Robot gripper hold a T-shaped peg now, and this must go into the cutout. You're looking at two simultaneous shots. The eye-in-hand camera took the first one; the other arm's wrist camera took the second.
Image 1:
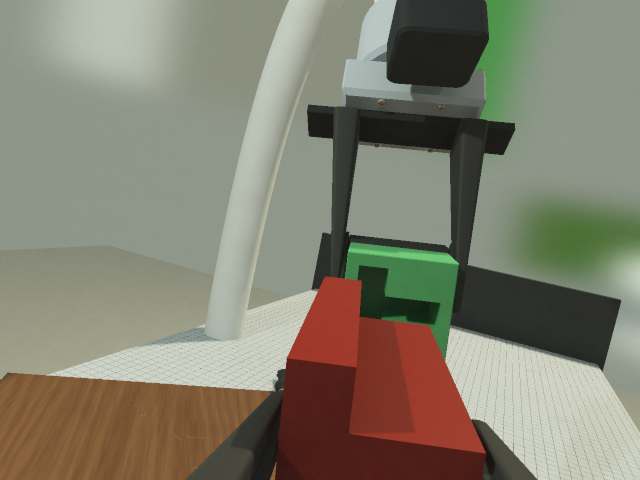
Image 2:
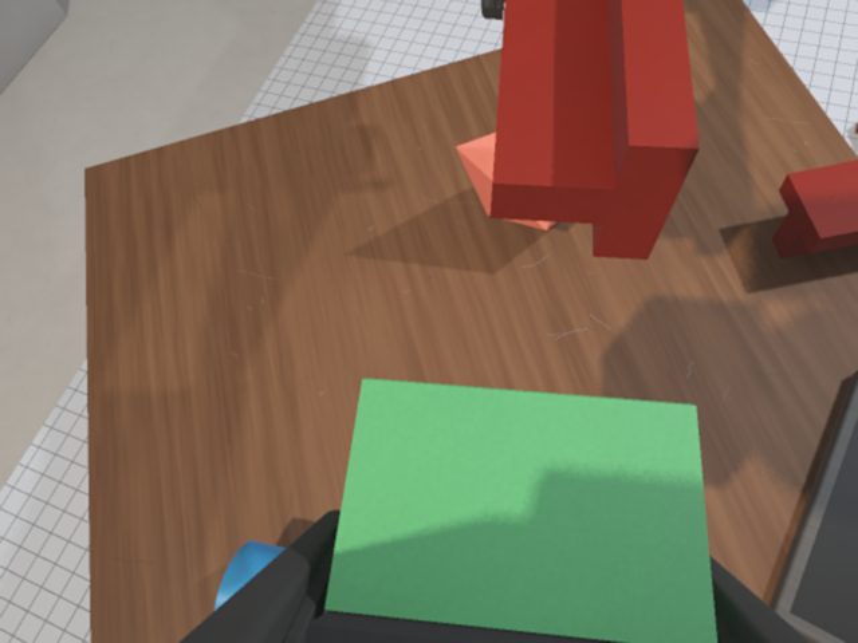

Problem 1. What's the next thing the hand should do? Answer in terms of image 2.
Shift the T-shaped peg 12 mm left and 3 mm farther from the camera. Then push it straight in.
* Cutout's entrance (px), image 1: [396, 311]
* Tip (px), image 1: [372, 335]
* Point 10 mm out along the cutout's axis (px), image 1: [397, 317]
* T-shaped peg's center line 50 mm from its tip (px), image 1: [375, 395]
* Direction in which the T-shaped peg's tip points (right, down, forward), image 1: [0.09, -0.12, 0.99]
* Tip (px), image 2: [579, 206]
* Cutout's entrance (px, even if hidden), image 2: [513, 441]
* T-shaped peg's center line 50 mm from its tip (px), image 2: [578, 43]
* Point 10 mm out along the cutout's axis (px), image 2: [516, 390]
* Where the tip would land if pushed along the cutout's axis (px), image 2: [580, 439]
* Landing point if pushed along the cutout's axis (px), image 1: [372, 299]
